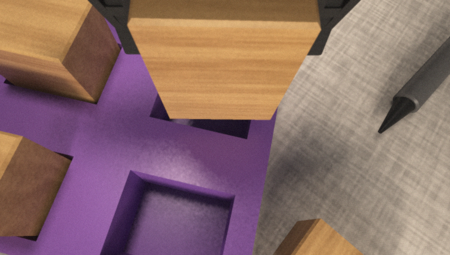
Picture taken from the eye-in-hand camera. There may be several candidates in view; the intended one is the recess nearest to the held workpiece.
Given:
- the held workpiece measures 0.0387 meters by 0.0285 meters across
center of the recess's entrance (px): (207, 95)
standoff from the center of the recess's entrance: 8.8 mm
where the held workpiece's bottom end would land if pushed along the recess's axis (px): (219, 96)
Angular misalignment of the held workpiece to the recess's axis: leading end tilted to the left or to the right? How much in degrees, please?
1° right
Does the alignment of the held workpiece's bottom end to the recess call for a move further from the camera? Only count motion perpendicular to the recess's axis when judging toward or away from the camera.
yes
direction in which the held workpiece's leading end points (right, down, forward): [-0.03, 0.31, 0.95]
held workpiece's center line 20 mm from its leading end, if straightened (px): (222, 57)
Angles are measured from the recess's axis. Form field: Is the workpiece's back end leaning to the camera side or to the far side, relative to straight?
The back end leans 3° to the camera side.
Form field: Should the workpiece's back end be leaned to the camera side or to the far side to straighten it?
The back end should be leaned 3° to the far side.
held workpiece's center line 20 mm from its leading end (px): (221, 60)
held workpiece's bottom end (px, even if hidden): (220, 86)
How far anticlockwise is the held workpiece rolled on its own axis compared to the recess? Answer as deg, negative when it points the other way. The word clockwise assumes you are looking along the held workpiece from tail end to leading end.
13
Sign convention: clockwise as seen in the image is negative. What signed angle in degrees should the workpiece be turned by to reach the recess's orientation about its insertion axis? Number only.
-13
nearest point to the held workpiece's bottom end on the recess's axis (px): (206, 84)
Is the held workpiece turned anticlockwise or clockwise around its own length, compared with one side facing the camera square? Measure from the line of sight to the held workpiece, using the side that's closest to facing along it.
anticlockwise
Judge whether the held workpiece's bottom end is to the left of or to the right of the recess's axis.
right
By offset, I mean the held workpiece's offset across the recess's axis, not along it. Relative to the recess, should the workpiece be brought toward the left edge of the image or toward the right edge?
It should be brought toward the left edge.
